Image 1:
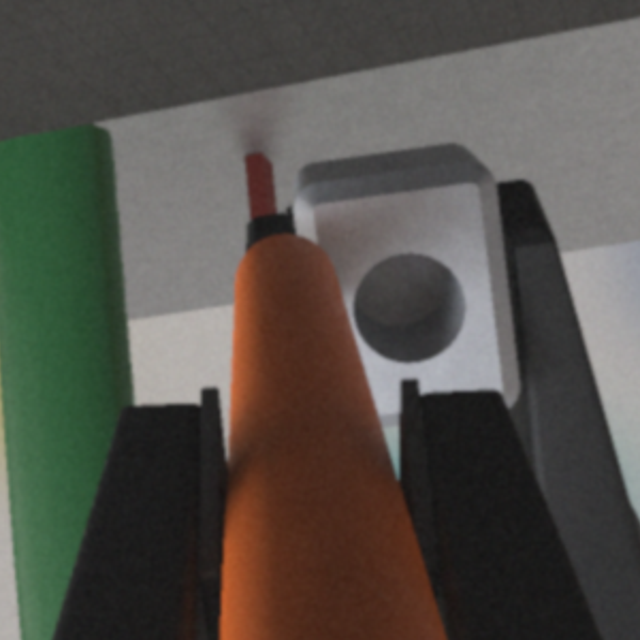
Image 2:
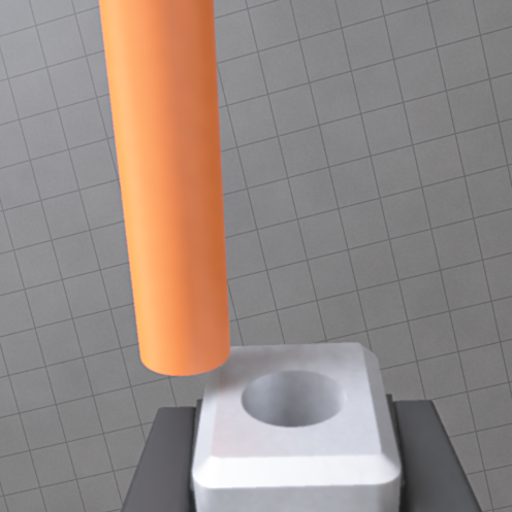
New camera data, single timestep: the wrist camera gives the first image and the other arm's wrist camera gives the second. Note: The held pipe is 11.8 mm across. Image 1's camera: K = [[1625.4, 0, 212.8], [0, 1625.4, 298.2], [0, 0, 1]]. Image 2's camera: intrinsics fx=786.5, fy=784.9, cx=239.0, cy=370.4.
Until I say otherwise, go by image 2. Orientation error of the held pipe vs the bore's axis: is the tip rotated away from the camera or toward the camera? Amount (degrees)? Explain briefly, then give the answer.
If it were straight, the held pipe would be seen about 61° from end-on
It's seen about 61° from end-on
Its back end leans 61 - 61 = 0°
So: 0°

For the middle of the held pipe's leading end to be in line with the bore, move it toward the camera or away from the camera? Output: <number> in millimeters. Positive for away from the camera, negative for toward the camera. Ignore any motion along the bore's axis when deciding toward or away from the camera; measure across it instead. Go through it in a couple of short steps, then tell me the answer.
Image 2: tip at (185, 352), bore at (293, 397)
Image 1: tip at (285, 284), bore at (409, 308)
Let g be the gap along the axis, d the offset away from image 2's camera, and s the offset to the right in image 2
s ≈ -13.4 mm
In image 2 it looks 6.3 mm out along the axis: 0.84 g + 0.54 d + 0.04 s = 6.3
In image 1 it looks -7.4 mm out along the axis: 0.21 g - 0.97 d + 0.13 s = -7.4
Solving: g = 3.9 mm, d = 6.7 mm
So: -6.7

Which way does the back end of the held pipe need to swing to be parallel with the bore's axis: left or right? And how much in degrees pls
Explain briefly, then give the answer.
Tip at (185, 352)
30 mm back along its center line: (166, 119)
If it were straight, that would be at (159, 119)
The difference has a component of 6.7 px right
At about 8.97 px/mm, that's 6.7 / 8.97 = 0.7 mm
Its back end leans asin(0.7 / 30) = 1° that way, so its tip points left
So: left, 1°

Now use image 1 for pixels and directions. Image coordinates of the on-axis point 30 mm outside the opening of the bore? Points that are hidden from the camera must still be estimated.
(430, 368)

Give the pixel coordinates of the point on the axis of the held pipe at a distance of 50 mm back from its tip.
(299, 391)

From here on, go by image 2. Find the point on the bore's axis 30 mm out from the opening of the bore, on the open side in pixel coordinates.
(285, 161)

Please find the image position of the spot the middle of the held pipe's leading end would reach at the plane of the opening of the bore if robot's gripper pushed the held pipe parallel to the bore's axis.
(188, 377)

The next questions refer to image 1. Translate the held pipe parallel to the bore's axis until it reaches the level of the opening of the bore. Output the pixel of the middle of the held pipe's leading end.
(286, 278)

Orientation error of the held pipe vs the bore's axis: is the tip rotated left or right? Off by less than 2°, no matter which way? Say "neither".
neither

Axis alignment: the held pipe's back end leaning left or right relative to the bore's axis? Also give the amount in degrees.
right, 1°
